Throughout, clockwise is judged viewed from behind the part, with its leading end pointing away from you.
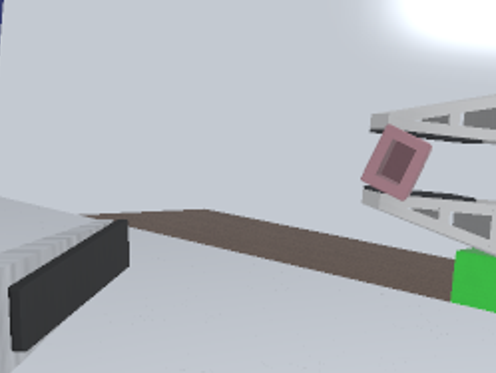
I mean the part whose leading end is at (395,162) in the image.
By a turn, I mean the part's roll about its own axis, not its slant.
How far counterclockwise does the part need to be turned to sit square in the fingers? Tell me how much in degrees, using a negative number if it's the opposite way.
-20
